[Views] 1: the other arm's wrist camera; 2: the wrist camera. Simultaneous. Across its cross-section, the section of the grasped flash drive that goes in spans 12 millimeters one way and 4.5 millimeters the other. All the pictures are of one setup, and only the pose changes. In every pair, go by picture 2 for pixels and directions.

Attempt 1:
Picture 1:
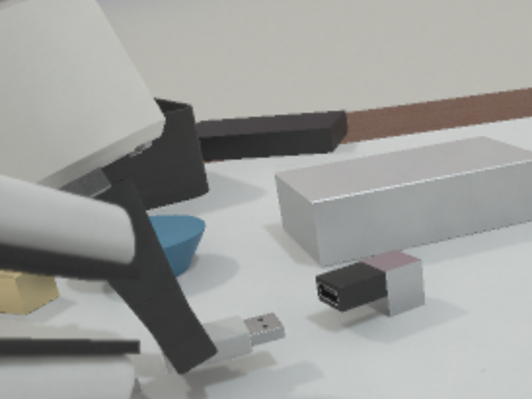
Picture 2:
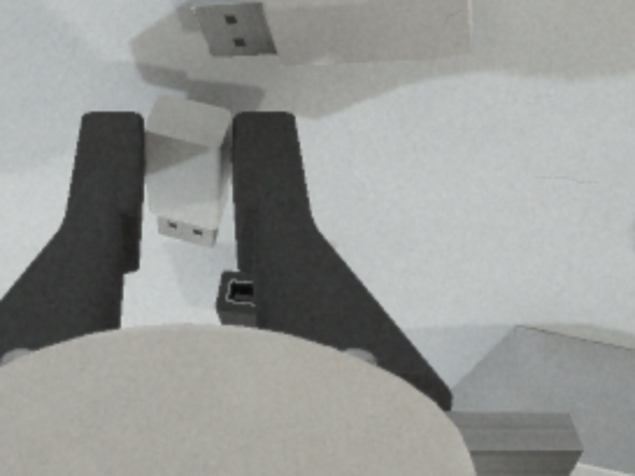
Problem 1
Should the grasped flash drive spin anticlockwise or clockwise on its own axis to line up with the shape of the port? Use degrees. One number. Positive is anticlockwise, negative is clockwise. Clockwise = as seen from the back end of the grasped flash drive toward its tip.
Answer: 5.2

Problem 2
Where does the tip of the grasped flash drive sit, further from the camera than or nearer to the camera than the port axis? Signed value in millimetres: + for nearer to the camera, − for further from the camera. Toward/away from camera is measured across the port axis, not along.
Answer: -5
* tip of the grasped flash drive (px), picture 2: [188, 232]
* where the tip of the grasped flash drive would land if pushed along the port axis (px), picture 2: [208, 288]
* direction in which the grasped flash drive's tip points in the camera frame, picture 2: [0.00, 0.57, 0.82]
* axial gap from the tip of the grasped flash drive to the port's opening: 26 mm

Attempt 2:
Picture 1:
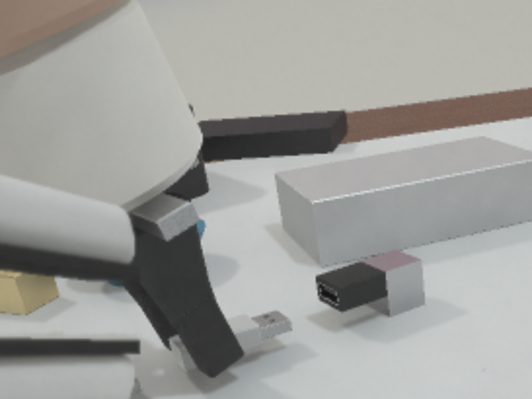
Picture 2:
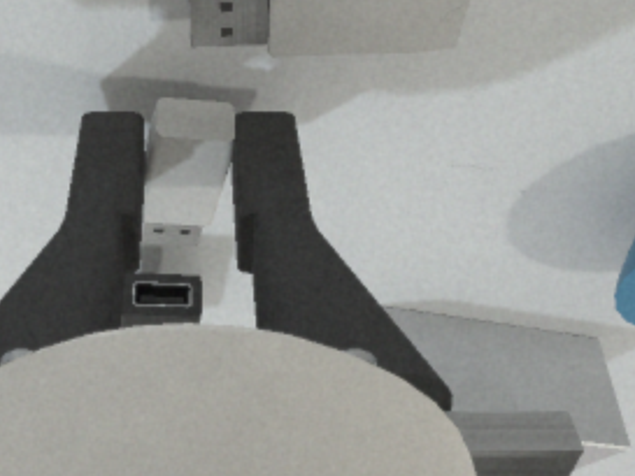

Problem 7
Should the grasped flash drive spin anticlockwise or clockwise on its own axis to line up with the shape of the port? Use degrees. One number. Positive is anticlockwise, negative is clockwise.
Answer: -0.5

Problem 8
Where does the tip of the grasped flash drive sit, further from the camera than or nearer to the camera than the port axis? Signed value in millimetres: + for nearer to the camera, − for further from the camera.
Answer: -4
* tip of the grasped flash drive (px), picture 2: [168, 235]
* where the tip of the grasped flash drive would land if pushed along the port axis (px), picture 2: [163, 277]
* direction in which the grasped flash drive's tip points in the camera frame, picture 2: [-0.13, 0.58, 0.80]
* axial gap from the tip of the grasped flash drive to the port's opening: 19 mm

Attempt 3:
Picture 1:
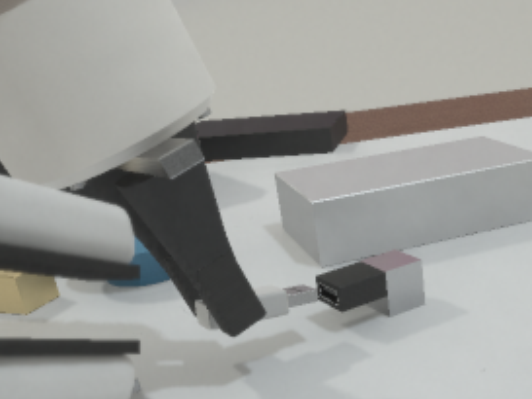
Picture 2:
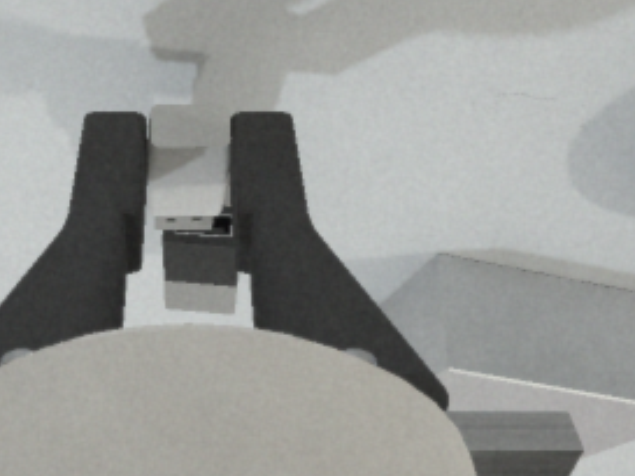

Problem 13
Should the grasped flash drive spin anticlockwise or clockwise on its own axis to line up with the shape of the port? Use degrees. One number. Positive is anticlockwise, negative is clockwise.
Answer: -7.2

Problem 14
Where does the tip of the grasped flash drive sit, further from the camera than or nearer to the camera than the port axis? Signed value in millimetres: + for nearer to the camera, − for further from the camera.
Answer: 4
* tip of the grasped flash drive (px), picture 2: [182, 220]
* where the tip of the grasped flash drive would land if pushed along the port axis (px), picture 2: [182, 240]
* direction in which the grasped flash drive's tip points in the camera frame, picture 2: [-0.04, 0.49, 0.87]
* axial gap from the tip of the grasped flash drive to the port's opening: 9 mm

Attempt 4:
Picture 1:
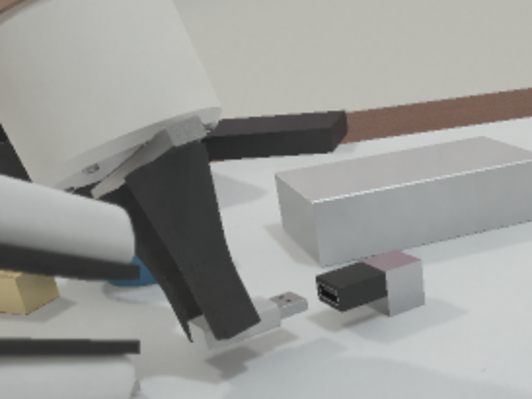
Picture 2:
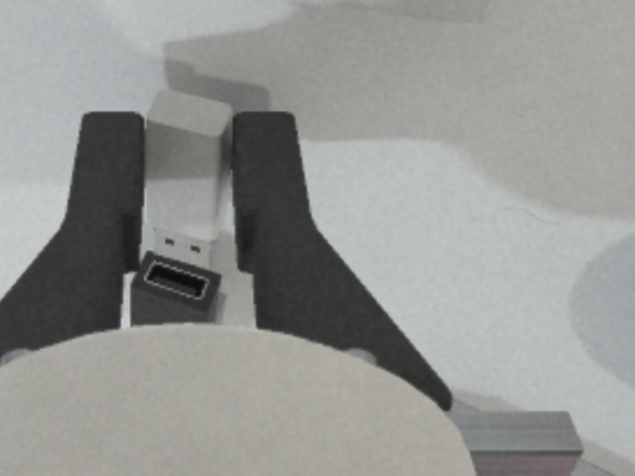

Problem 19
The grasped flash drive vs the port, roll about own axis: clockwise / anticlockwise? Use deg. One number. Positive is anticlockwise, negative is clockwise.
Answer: 1.3

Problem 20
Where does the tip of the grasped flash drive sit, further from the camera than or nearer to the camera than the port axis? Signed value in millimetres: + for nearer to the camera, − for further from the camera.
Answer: 1
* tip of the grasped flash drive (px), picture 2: [185, 253]
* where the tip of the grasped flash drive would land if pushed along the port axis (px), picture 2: [182, 284]
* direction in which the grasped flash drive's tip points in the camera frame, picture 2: [-0.02, 0.70, 0.72]
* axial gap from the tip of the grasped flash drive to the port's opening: 11 mm
